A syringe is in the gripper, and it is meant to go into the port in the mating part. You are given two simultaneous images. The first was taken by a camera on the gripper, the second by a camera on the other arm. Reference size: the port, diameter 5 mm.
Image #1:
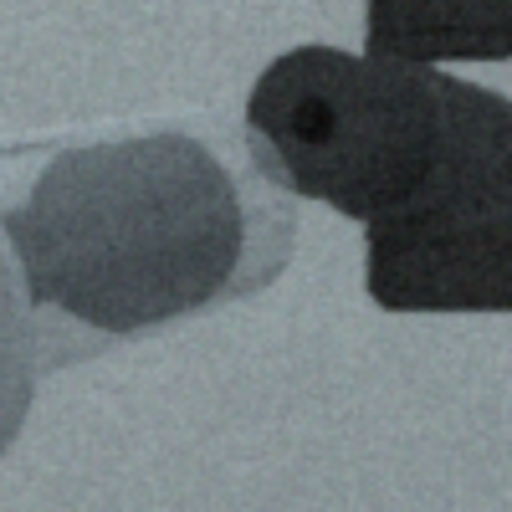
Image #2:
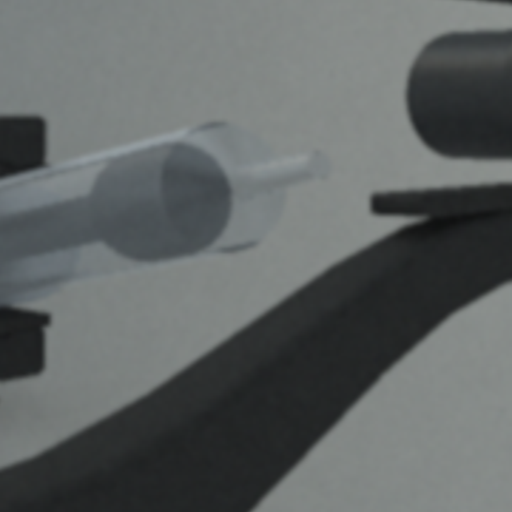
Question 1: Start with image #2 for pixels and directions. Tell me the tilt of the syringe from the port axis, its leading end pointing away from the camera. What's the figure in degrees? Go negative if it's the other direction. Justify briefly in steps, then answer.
Leading end at (319, 165)
50 mm back along its center line: (68, 224)
If it were straight, that would be at (95, 155)
The difference has a component of 27.8 px nearer to the camera
At about 7.9 px/mm, that's 27.8 / 7.9 = 3.5 mm
Its tail end leans asin(3.5 / 50) = 4° that way, so its leading end points further from the camera
So: 4
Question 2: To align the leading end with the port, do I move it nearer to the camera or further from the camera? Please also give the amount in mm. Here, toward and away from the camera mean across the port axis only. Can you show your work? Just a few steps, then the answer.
Image #2: leading end at (319, 165), port at (460, 95)
Image #1: leading end at (280, 189), port at (312, 120)
Let g be the gap along the axis, d the offset away from image #2's camera, and s the offset downward in image #2
s ≈ 8.5 mm
In image #2 it looks 15.8 mm out along the axis: 0.65 g - 0.76 d + 0.04 s = 15.8
In image #1 it looks 1.2 mm out along the axis: 0.44 g + 0.86 d - 0.27 s = 1.2
Solving: g = 17.9 mm, d = -5.1 mm
So: further, 5.1 mm
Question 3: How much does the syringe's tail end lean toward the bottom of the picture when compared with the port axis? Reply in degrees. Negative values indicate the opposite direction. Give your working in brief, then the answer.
Leading end at (319, 165)
50 mm back along its center line: (68, 224)
If it were straight, that would be at (95, 155)
The difference has a component of 67.4 px toward the bottom of the picture
At about 7.21 px/mm, that's 67.4 / 7.21 = 9.3 mm
Its tail end leans asin(9.3 / 50) = 11° that way, so its leading end points toward the top of the picture
So: 11
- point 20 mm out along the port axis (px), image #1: (215, 94)
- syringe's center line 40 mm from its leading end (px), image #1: (69, 245)
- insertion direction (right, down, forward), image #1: [0.36, 0.01, 0.93]
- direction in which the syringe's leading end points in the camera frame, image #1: [0.29, -0.18, 0.94]
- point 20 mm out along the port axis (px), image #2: (349, 95)
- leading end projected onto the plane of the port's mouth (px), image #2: (420, 169)
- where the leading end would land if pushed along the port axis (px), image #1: (362, 204)
